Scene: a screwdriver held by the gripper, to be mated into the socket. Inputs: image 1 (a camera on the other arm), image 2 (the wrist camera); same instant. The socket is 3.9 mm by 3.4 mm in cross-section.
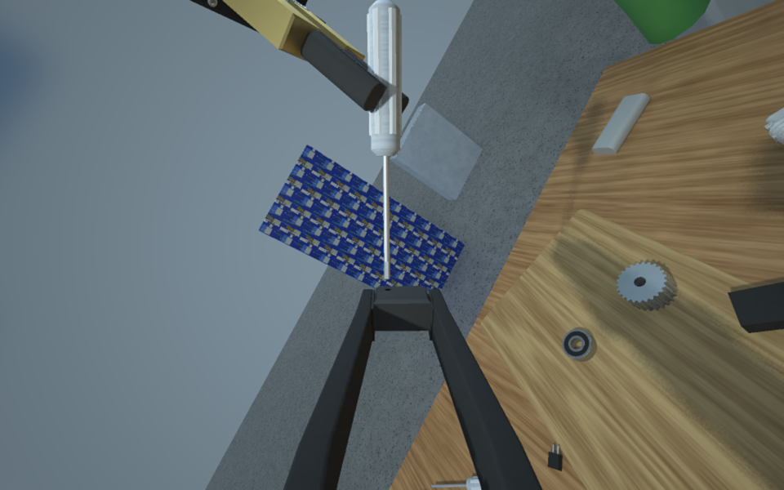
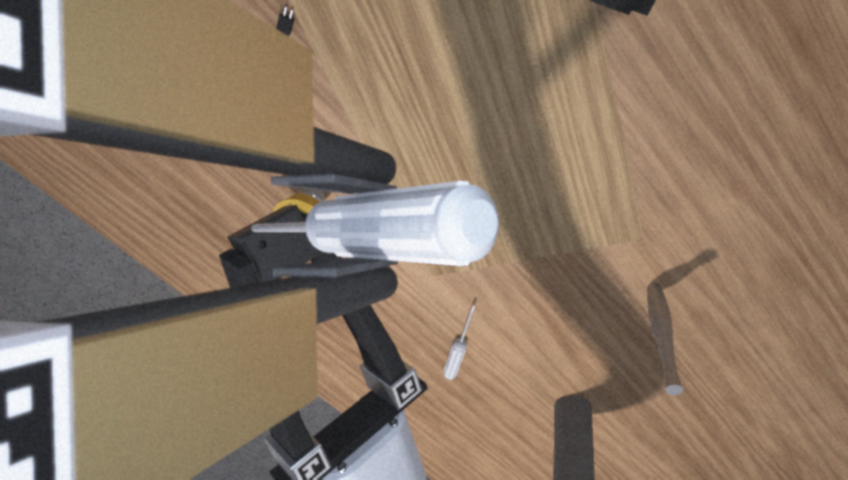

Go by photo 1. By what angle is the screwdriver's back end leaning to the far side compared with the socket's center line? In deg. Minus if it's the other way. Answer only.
0
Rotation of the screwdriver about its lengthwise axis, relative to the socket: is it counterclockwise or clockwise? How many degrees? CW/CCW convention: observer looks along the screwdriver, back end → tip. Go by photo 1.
Hard to tell from this view: somewhere between 27° clockwise and 4° counterclockwise. I'd look again from closer, or from another side.
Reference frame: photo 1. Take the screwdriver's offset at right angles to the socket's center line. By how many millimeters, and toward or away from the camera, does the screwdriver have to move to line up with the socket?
7.7 mm toward the camera.
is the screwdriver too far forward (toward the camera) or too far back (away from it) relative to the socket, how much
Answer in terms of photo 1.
too far back, 7.7 mm
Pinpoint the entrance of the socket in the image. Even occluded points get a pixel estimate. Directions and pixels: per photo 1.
[388, 289]
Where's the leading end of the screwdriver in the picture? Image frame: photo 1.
[387, 278]
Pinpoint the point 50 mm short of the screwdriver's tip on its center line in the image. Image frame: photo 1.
[386, 187]
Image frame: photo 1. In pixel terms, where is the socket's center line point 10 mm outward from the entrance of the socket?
[387, 271]
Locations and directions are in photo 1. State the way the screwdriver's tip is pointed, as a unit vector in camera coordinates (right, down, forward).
[0.01, 0.98, 0.20]
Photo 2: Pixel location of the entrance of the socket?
[262, 244]
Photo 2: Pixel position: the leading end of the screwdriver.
[254, 228]
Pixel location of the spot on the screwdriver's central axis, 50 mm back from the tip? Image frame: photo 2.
[304, 226]
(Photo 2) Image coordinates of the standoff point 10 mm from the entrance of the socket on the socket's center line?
[270, 244]
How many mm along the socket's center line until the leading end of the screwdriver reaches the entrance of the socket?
3.7 mm
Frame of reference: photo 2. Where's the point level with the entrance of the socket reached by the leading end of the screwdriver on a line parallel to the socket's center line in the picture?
[251, 228]
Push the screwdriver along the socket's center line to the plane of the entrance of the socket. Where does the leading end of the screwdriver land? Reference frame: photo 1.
[387, 285]
